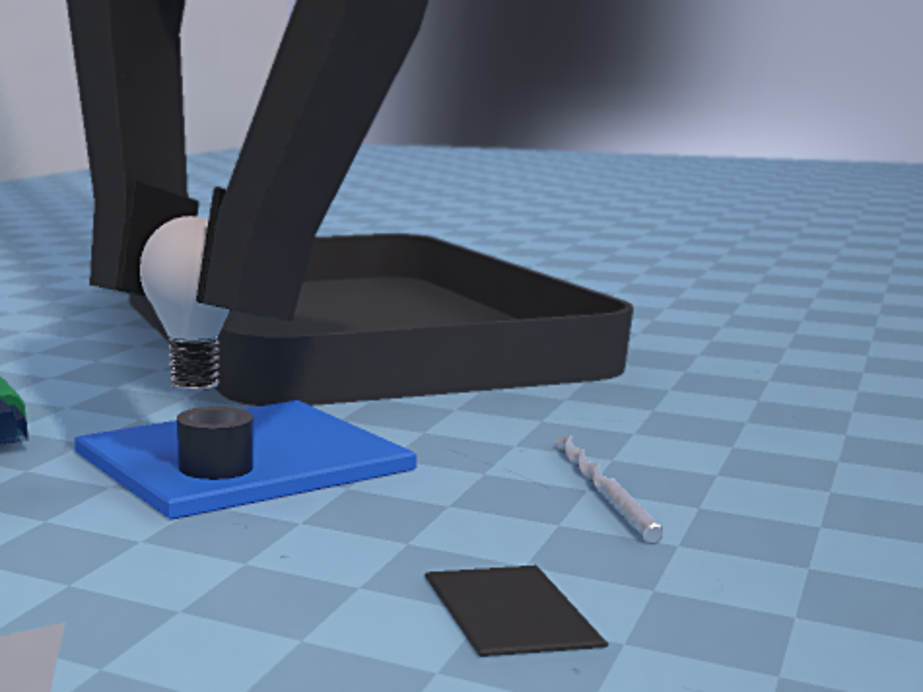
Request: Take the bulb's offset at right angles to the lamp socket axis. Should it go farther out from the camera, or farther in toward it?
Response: Farther out from the camera, 5.3 mm.
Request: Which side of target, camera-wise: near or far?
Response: Near.
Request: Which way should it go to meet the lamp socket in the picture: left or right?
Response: Right
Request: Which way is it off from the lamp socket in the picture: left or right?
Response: Left
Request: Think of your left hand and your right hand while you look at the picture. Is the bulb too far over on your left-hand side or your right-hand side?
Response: It's too far over on the left-hand side.
